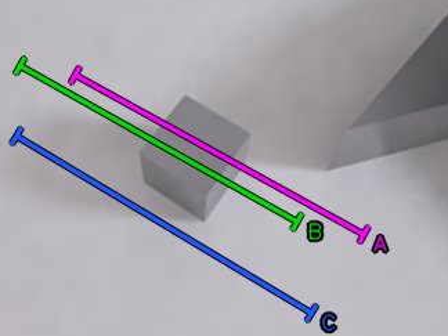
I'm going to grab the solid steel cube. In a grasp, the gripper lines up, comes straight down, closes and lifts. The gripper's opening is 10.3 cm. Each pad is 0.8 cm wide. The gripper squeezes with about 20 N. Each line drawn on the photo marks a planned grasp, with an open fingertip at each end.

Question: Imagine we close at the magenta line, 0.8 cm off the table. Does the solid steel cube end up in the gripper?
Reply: Yes.
